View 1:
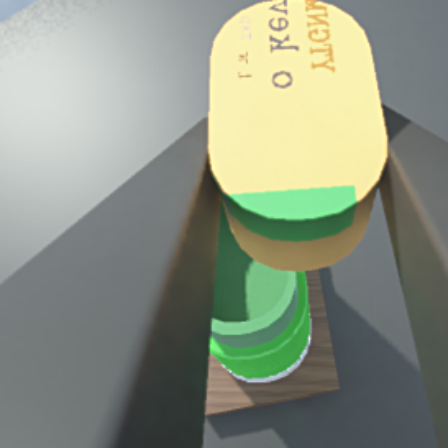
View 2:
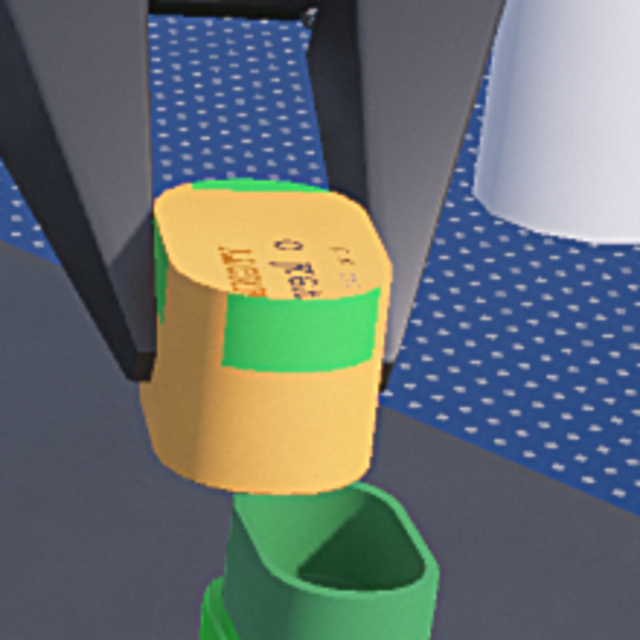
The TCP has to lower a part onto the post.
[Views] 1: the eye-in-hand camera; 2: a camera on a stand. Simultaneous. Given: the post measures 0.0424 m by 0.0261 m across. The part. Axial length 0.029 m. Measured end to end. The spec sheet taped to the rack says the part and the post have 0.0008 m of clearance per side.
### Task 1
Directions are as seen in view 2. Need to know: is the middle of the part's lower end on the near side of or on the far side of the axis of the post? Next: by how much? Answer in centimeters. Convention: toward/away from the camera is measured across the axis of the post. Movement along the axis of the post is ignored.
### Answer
near side, 1.18 cm

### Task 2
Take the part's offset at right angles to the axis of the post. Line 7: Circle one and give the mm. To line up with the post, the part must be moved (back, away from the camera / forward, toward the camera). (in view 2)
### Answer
Back, away from the camera, 11.8 mm

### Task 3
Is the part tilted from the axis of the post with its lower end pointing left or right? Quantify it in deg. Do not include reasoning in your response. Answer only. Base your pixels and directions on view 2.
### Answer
right, 1.4°

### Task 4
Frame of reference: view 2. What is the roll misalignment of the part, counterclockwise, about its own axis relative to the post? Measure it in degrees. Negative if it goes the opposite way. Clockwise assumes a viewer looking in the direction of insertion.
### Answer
-5.1

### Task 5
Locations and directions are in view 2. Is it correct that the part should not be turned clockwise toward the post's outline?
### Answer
Yes
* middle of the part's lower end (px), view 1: (296, 165)
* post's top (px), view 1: (236, 241)
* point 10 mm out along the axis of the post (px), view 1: (231, 226)
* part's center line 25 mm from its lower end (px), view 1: (294, 106)
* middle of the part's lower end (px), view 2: (251, 426)
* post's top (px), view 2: (334, 534)
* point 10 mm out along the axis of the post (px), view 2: (342, 473)
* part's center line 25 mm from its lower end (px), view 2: (267, 263)
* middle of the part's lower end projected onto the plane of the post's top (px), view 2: (235, 556)
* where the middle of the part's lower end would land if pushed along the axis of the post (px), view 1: (299, 201)

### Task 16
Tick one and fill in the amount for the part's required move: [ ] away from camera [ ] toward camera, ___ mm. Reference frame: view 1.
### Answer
Toward camera, 6.1 mm

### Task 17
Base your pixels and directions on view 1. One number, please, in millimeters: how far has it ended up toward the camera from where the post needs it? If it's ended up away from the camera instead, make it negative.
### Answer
-6.1 mm

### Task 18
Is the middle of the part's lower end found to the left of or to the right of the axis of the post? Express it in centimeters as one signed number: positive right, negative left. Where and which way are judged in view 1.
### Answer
1.72

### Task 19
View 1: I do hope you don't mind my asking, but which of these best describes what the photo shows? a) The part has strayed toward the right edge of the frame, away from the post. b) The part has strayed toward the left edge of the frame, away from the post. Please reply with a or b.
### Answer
a
